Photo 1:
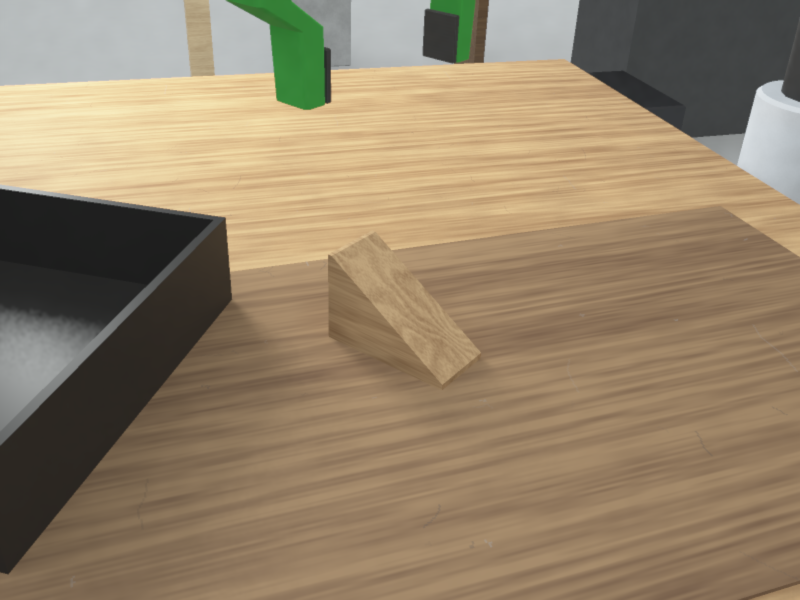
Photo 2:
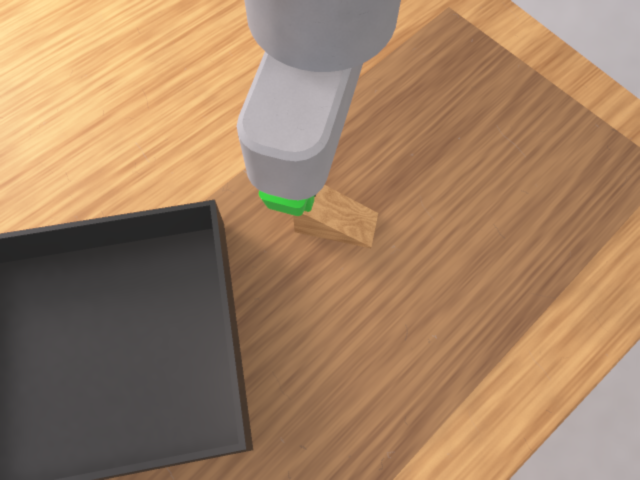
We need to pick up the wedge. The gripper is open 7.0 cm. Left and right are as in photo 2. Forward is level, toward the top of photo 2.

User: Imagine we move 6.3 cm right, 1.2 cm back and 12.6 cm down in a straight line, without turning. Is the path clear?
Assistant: No.
